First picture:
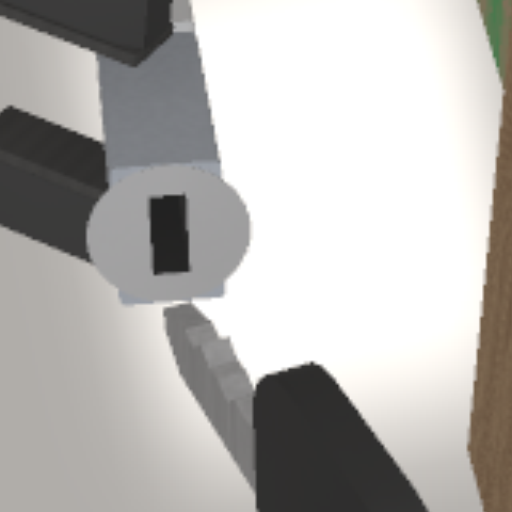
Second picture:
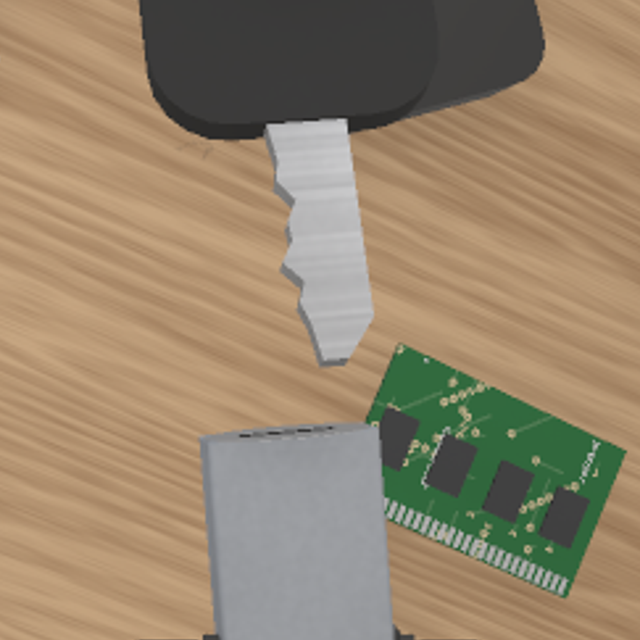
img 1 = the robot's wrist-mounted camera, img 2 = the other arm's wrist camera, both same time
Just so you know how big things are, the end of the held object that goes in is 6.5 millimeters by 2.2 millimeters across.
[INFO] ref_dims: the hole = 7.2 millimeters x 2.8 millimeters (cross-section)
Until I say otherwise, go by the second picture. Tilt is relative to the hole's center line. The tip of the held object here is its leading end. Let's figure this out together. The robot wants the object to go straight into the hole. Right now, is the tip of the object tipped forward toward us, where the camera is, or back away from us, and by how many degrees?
Forward toward us, 15.8 degrees.

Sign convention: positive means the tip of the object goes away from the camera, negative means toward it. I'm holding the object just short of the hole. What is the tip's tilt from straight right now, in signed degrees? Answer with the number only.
-15.8

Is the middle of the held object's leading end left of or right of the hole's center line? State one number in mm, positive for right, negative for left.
4

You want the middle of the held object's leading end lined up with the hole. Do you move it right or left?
Left

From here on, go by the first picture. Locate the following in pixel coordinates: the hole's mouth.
(169, 234)

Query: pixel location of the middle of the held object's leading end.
(177, 315)

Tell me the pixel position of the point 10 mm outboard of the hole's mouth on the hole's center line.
(180, 313)

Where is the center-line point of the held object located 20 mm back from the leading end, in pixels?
(283, 476)

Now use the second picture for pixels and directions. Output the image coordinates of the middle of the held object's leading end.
(334, 362)

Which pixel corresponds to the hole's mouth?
(286, 432)

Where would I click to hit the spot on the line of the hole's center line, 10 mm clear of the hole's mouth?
(276, 298)

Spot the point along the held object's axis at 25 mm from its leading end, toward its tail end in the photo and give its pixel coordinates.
(292, 54)

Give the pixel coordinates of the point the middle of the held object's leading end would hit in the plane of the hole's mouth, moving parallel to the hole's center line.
(339, 427)

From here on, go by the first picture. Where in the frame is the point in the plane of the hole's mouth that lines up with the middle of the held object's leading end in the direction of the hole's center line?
(172, 277)

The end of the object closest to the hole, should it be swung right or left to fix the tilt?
It should be swung right.

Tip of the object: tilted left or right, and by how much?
Left by 16.1°
